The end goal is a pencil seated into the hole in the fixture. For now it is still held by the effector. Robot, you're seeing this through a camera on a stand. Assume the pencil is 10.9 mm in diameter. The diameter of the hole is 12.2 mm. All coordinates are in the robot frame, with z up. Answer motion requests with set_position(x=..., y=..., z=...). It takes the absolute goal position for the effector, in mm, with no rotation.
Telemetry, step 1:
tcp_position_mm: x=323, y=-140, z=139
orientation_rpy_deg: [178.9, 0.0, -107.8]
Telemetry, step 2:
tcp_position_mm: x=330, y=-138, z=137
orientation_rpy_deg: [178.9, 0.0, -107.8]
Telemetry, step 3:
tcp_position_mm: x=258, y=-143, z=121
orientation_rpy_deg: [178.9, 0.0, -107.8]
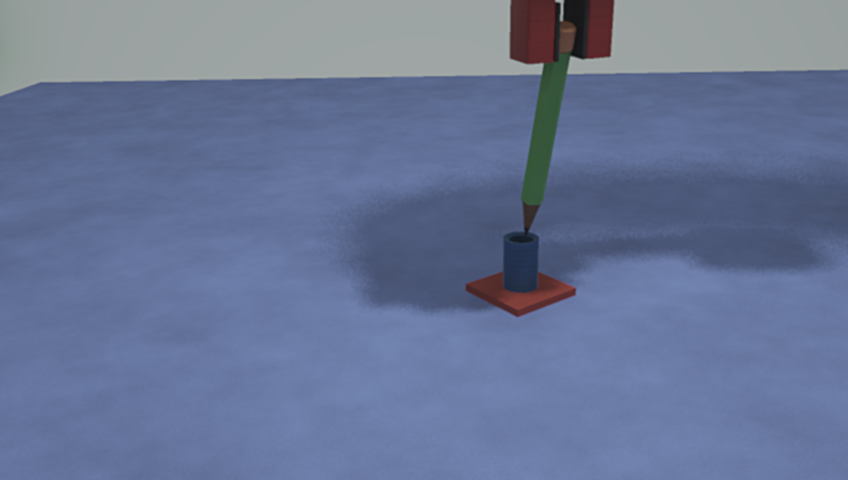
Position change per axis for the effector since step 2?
x=-72, y=-5, z=-16
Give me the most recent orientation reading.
[178.9, 0.0, -107.8]
